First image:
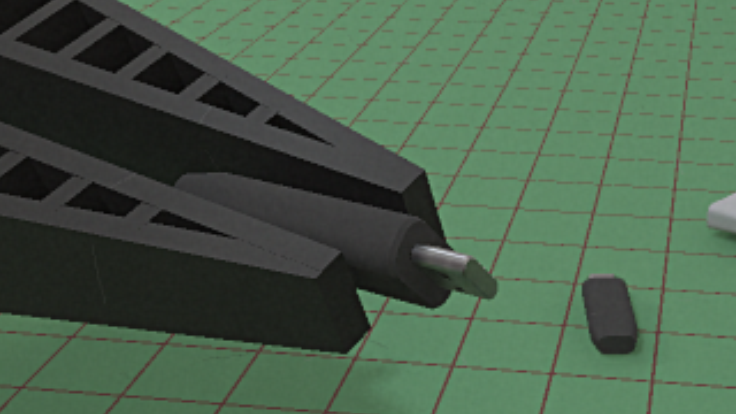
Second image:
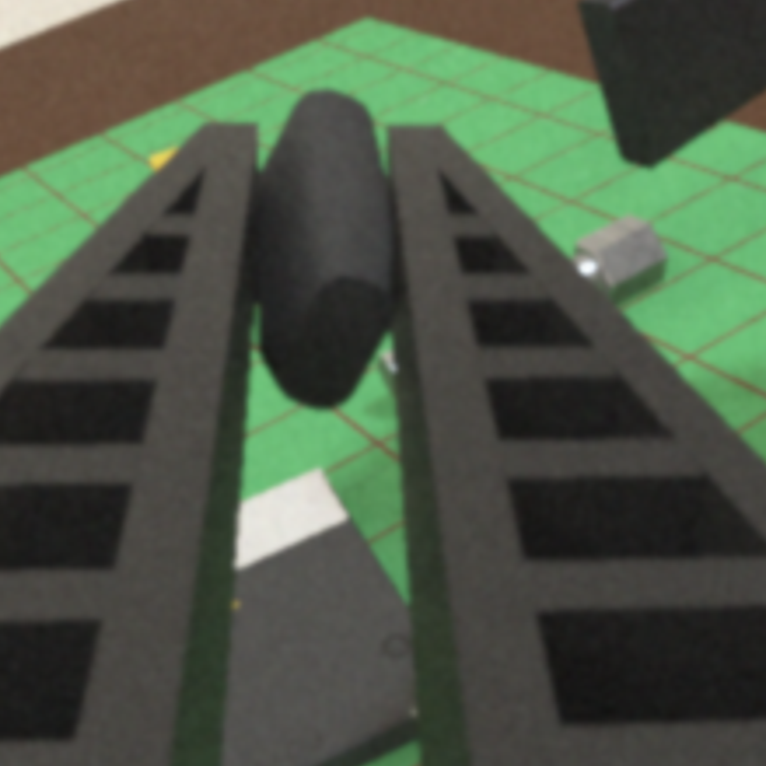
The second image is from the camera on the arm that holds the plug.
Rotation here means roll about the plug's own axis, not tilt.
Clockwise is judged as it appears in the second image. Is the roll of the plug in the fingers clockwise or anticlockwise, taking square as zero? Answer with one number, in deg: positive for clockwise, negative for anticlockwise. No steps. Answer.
+26
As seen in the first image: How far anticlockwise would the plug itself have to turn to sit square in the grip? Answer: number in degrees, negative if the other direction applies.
-26
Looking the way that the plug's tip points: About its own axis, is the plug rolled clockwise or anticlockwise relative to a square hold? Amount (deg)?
clockwise, 26°
